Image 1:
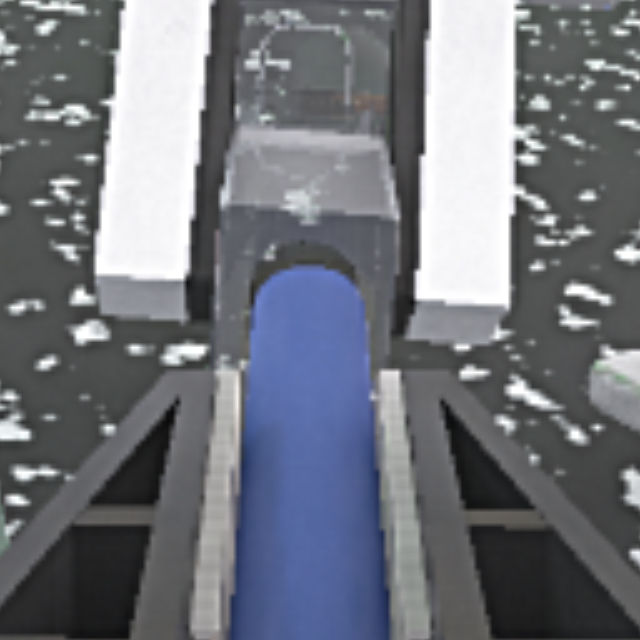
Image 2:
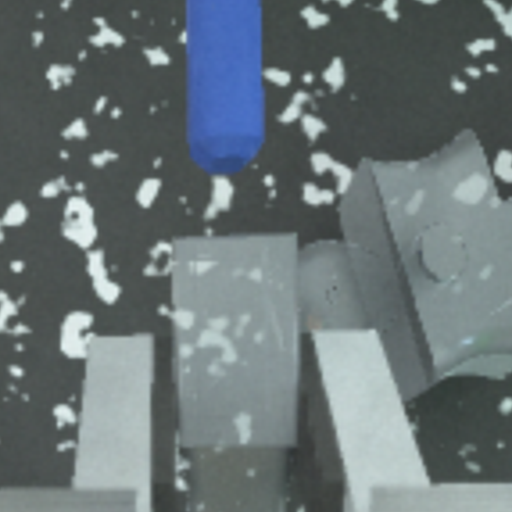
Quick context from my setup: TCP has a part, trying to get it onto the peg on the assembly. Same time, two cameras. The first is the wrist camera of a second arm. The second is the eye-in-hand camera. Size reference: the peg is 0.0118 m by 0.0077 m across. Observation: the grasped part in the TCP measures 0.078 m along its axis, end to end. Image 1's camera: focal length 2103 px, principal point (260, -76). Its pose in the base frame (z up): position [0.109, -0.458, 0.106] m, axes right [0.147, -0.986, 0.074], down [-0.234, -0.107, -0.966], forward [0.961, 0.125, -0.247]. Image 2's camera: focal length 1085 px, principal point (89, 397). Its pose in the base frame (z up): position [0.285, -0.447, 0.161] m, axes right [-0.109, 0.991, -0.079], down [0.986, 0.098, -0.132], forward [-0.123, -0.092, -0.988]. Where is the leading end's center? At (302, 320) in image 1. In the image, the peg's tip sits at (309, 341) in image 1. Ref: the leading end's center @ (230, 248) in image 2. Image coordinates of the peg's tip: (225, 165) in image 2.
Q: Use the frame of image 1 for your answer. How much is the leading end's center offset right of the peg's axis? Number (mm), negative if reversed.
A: -0.5
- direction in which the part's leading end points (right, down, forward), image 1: [-0.02, 0.15, -0.99]
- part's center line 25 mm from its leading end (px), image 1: (302, 222)

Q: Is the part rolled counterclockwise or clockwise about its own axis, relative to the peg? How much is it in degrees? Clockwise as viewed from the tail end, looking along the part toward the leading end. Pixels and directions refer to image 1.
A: 5° counterclockwise

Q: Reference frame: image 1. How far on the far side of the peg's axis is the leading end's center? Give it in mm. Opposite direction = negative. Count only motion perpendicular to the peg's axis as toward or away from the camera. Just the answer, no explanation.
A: 1.7

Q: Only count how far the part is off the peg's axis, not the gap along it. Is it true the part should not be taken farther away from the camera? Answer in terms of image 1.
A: Yes
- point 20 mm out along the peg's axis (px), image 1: (308, 253)
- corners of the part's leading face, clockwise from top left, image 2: (171, 236), (297, 232), (281, 259), (171, 262)
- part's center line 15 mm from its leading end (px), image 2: (232, 380)
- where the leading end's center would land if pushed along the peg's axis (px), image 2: (228, 169)
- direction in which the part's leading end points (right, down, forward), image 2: [-0.02, -1.00, 0.04]

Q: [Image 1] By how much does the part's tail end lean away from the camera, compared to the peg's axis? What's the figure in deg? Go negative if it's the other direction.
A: 0
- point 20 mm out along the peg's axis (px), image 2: (229, 343)

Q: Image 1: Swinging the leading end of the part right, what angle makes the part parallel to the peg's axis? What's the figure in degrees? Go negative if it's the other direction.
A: 0
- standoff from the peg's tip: 9.1 mm
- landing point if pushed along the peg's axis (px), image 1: (301, 364)

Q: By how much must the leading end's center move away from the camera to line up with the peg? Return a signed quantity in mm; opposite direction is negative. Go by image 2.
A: -1.8

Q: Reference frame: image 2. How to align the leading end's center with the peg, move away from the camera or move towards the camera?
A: towards
